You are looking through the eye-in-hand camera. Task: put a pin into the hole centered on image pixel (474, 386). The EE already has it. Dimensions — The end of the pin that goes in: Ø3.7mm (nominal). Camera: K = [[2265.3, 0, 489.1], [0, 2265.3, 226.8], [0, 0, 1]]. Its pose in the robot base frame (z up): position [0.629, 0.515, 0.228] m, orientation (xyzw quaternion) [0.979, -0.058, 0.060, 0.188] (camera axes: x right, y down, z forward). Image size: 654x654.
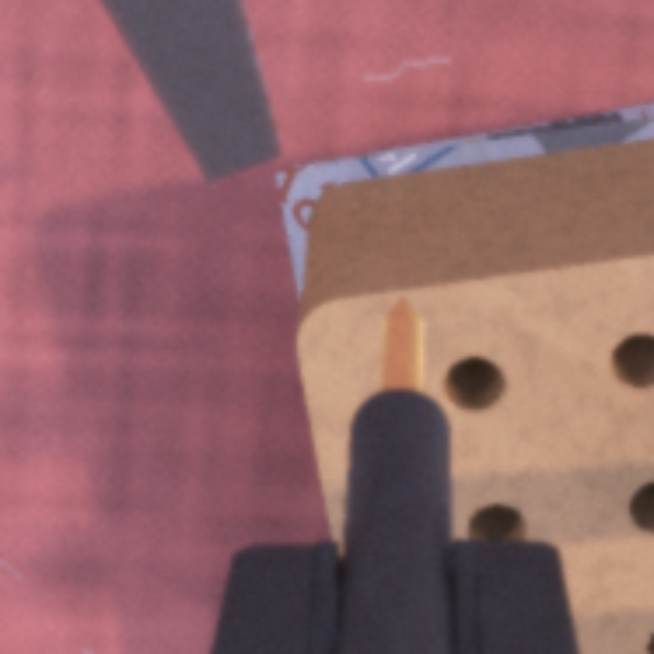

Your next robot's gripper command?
Shift the pin 6.3 mm to the right and 13.6 mm further from the camera. Then guide it straight in.
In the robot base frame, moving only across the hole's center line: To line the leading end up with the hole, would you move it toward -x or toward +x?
+x
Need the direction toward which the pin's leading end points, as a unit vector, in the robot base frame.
[0.12, 0.04, -0.99]
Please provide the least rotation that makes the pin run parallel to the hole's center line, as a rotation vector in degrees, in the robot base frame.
[-2, 1, 0]
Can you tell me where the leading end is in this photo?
(402, 299)
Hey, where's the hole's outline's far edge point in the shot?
(475, 412)
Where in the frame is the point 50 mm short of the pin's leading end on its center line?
(396, 613)
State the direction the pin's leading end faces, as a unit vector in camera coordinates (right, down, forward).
[-0.03, -0.41, 0.91]
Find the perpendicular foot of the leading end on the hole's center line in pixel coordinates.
(477, 430)
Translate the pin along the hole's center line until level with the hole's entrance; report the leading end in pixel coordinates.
(402, 259)
